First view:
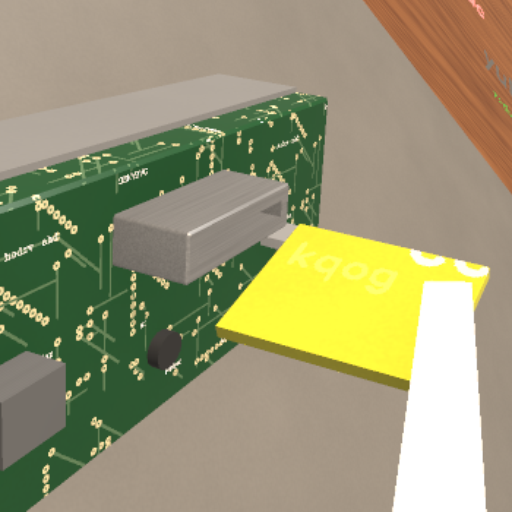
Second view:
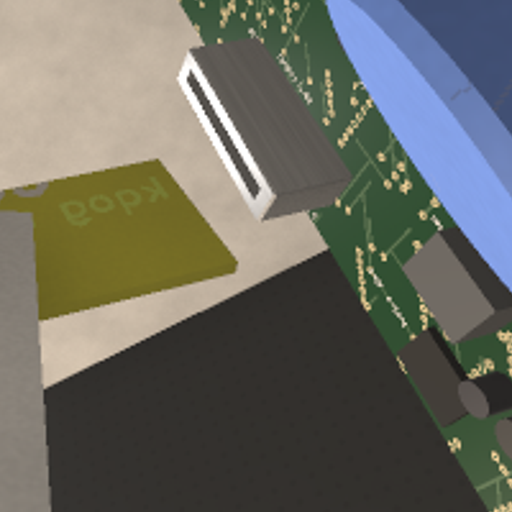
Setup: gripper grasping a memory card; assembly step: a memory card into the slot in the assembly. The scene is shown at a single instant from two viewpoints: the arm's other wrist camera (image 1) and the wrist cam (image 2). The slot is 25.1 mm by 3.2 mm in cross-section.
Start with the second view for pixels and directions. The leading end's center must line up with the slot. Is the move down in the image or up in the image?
up
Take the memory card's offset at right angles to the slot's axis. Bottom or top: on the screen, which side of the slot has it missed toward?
bottom
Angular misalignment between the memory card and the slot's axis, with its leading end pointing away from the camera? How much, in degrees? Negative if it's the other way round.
0
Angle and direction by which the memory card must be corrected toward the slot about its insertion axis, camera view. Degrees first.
18° clockwise
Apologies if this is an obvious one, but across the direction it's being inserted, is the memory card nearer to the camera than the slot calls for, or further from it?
nearer
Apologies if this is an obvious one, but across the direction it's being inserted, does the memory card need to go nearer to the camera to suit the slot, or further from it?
further
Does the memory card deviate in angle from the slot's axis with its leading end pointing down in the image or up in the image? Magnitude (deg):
0°
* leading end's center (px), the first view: (260, 275)
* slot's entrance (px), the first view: (243, 229)
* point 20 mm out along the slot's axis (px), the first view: (351, 255)
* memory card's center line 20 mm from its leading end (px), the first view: (384, 307)
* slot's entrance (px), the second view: (220, 131)
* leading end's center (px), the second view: (194, 211)
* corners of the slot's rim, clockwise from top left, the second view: (190, 68), (260, 189), (254, 200), (186, 80)
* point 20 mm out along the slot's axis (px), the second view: (109, 152)
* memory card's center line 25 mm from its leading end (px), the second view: (38, 245)
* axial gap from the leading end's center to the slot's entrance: 11 mm
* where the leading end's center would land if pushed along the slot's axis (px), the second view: (260, 196)
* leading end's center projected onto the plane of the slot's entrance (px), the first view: (196, 259)
